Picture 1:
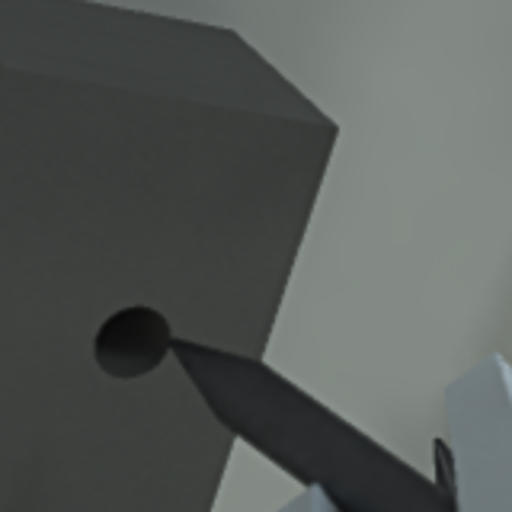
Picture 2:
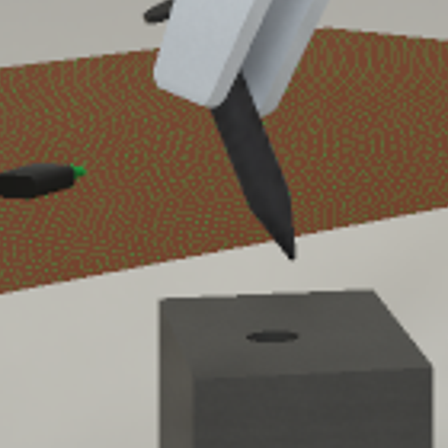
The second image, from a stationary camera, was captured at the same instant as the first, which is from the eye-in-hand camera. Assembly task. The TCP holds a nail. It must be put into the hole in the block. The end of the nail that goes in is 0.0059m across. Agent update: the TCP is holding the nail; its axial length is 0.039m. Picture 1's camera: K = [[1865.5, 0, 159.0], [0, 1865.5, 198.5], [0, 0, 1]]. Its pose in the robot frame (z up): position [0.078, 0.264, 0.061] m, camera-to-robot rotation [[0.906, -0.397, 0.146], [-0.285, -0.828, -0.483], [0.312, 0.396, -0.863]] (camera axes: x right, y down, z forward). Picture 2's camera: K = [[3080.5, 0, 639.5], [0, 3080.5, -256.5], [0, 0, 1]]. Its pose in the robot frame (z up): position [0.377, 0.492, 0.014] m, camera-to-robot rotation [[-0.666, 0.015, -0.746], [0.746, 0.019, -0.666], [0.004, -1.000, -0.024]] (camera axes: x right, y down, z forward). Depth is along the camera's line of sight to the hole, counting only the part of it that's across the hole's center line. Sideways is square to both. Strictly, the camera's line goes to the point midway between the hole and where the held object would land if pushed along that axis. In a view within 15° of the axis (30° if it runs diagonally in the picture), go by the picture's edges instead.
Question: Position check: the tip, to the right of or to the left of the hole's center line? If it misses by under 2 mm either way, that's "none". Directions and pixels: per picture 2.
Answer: right
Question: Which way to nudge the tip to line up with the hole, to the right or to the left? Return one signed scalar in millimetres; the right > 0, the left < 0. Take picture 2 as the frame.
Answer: -2.8
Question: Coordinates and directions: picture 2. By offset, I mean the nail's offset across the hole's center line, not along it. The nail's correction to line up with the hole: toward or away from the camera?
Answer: Away
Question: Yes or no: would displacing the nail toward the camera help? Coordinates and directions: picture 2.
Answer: No
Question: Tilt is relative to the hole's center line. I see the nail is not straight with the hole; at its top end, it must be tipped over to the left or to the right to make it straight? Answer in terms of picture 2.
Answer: It must be tipped to the right.
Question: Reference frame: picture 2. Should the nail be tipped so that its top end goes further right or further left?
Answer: right
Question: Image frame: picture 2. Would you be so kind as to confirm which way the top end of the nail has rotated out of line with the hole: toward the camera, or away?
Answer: Toward
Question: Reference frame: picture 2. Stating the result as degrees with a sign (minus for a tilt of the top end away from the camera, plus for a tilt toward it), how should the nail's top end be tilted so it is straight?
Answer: -4°
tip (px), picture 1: (172, 342)
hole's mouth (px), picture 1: (132, 342)
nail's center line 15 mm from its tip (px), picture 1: (295, 431)
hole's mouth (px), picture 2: (273, 336)
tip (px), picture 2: (293, 259)
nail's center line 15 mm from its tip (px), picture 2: (253, 159)
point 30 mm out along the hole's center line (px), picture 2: (273, 120)
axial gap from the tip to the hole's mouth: 11.8 mm
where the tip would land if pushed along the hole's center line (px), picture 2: (293, 345)
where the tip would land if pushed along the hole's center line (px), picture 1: (130, 280)
